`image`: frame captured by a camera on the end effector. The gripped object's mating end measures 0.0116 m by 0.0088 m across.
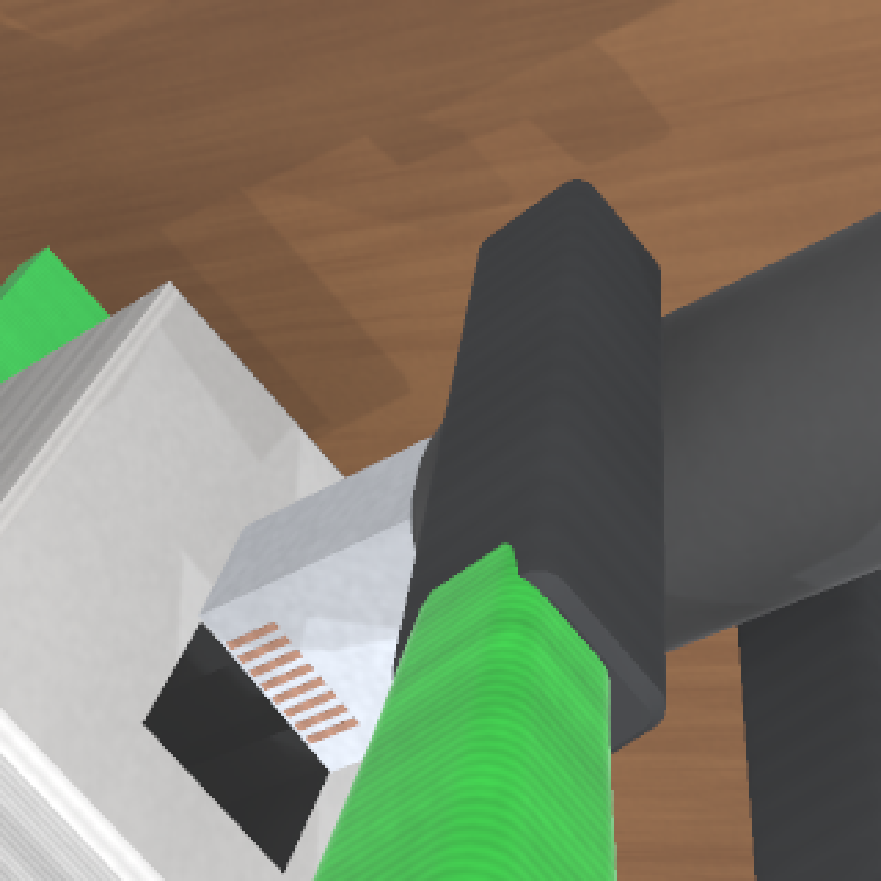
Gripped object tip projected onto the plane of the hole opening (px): (199, 683)
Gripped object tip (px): (283, 648)
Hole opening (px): (241, 744)
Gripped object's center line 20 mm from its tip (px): (571, 521)

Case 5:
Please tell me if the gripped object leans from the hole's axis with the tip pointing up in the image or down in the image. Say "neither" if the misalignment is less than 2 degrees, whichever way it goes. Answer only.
neither

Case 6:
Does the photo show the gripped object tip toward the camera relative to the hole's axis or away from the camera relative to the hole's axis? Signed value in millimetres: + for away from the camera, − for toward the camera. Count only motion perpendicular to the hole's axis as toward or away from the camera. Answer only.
-1.8

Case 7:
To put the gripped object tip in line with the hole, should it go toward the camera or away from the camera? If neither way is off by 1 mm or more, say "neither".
Away
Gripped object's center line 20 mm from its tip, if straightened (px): (547, 536)

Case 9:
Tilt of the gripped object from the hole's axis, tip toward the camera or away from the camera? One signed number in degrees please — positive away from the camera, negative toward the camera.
-7

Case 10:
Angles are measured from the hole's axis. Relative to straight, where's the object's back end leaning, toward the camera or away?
It's leaning away from the camera.
